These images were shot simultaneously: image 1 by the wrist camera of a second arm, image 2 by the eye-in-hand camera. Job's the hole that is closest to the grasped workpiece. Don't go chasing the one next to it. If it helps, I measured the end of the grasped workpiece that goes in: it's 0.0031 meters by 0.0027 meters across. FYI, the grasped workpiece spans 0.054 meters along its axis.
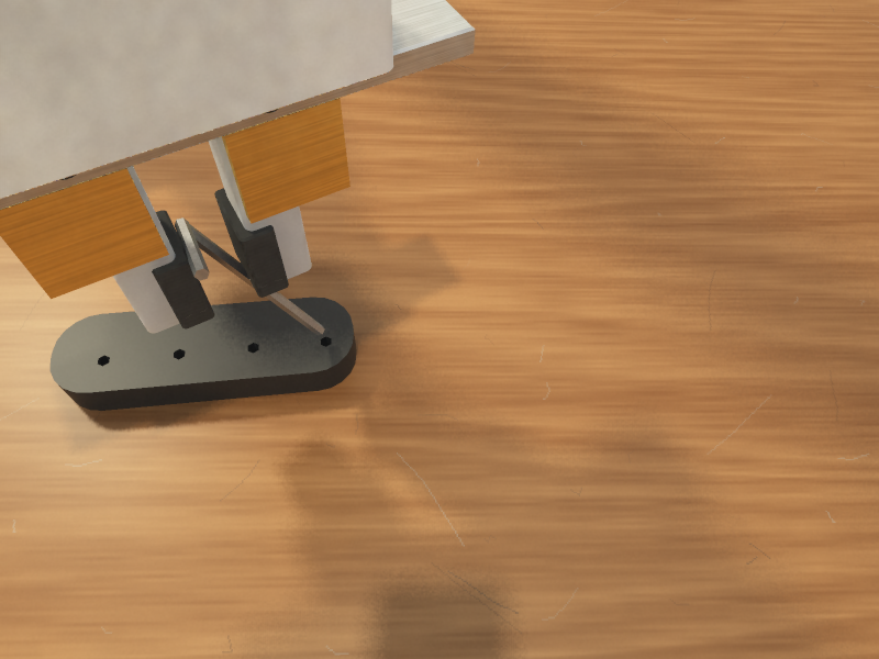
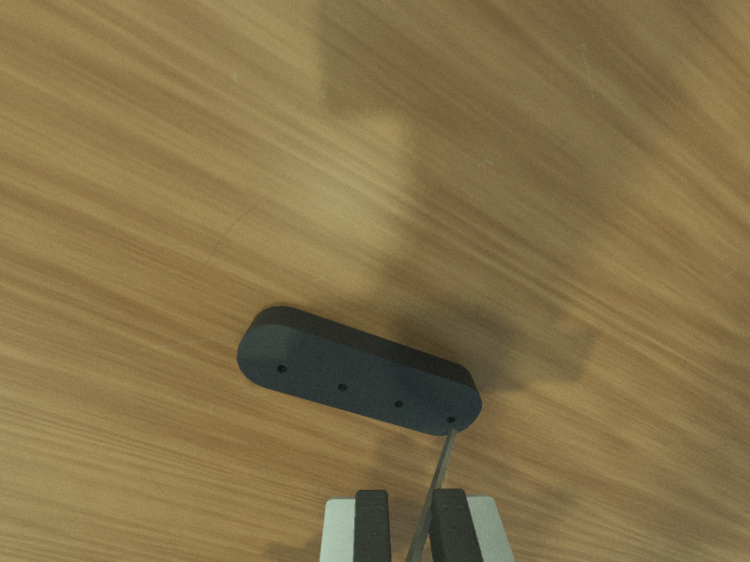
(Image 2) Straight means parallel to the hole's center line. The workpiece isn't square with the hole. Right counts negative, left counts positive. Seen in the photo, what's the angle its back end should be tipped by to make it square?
-21.0°

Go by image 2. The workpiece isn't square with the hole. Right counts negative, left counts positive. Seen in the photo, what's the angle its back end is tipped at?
21.0°

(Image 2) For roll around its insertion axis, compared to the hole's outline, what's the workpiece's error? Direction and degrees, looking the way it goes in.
Counterclockwise 23.1°

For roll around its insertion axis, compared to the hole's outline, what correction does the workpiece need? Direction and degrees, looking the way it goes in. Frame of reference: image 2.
Clockwise 23.1°

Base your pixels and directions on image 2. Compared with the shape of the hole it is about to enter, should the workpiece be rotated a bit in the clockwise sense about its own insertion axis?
Yes

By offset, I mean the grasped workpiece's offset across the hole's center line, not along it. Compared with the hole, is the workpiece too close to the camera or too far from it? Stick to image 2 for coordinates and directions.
Too close

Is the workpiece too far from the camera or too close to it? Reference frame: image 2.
Too close to the camera, by 0.7 mm.

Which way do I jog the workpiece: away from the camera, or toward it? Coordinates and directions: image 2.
away

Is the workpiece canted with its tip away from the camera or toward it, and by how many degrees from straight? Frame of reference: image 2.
Tip away from the camera, 19.7°
